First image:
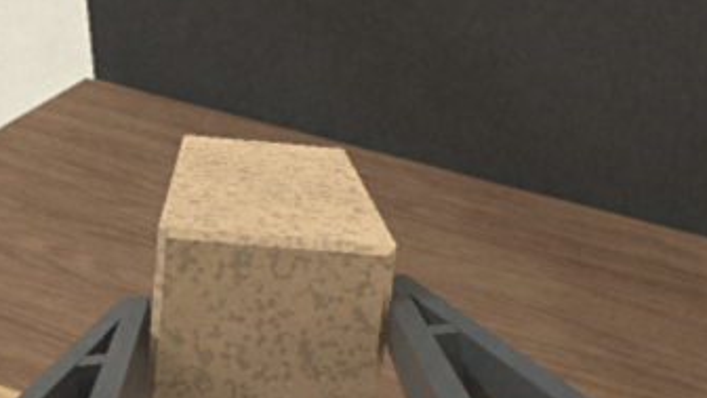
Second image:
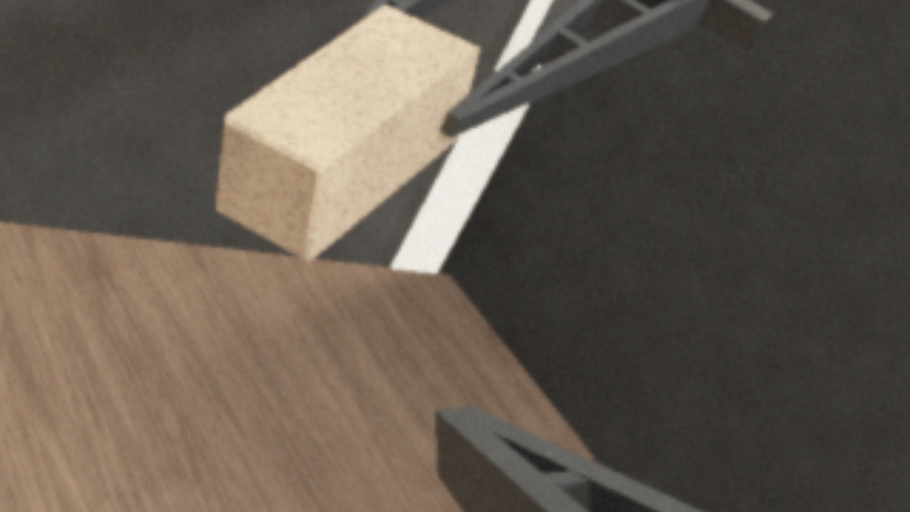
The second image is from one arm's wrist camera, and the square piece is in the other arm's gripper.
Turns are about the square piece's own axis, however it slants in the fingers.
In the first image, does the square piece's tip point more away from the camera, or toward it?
away
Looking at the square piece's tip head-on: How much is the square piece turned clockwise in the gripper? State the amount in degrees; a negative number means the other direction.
-9.9
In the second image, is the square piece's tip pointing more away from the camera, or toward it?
toward
